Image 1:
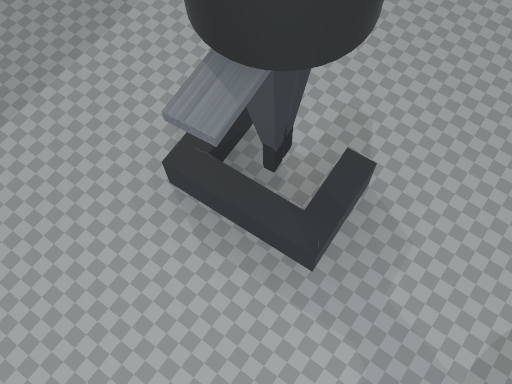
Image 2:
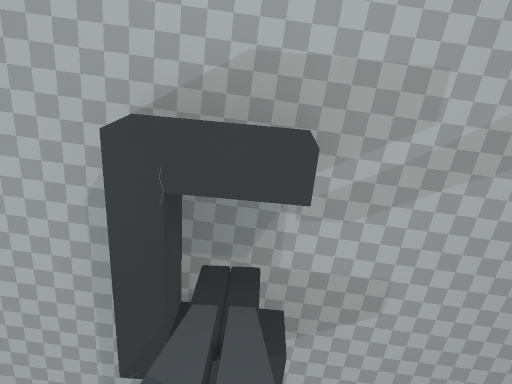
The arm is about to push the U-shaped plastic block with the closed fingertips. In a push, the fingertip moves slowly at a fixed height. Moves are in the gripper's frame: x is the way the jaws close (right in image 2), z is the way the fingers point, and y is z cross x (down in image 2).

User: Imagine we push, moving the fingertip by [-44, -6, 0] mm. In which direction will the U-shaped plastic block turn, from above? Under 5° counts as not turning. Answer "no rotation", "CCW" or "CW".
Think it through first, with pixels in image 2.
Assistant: The push goes from [231, 274] to [102, 254].
In image 2, it goes mostly left.
The center of mass is at [190, 258]. Projected to the push's height, it's at [186, 269].
The push's line passes through the center of mass.
Pushing left, through the center of mass, slides it with almost no turn.
Answer: no rotation
